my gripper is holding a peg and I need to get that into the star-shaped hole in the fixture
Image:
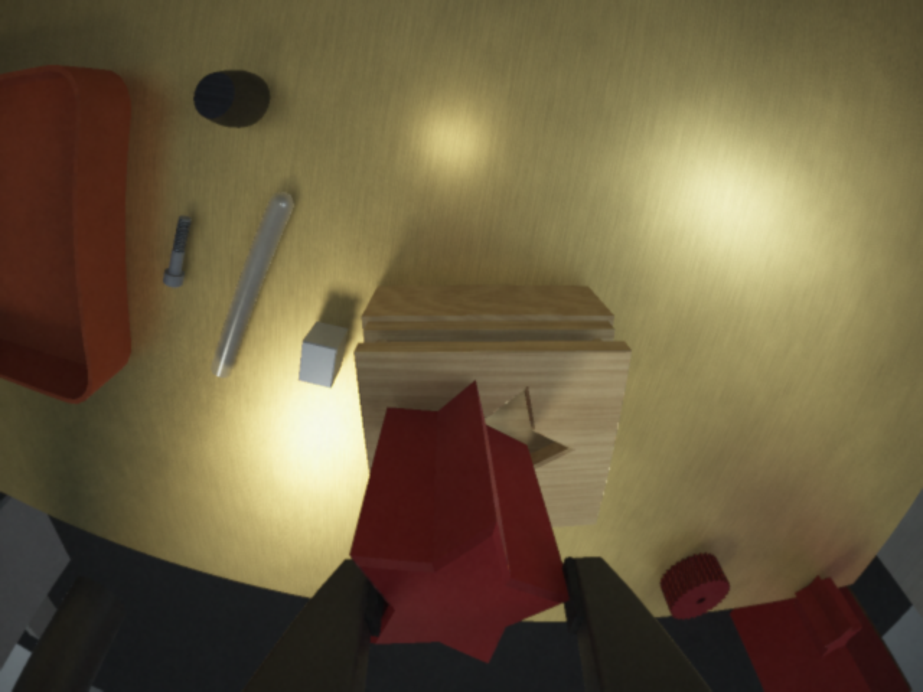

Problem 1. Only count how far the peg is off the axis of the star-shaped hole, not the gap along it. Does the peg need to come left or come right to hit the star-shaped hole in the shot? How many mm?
Right, 13.9 mm

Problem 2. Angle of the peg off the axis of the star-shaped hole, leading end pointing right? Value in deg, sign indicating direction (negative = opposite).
-1

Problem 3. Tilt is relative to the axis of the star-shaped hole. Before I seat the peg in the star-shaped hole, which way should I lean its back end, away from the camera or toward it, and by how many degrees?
Away from the camera, by 6 degrees.

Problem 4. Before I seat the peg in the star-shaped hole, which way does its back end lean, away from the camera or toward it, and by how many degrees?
Toward the camera, by 6 degrees.

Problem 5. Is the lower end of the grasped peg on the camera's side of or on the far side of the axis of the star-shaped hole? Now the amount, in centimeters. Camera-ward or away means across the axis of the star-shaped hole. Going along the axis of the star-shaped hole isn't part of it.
Camera's side, 0.58 cm

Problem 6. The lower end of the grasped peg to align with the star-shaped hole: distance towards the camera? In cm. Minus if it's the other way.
-0.58
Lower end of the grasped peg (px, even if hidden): (451, 444)
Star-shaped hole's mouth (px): (498, 452)
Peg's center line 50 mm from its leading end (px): (454, 563)
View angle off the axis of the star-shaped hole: 38°
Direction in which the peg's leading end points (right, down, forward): [-0.03, -0.31, 0.95]
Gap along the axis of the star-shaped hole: 0.23 cm
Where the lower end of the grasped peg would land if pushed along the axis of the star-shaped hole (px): (451, 440)
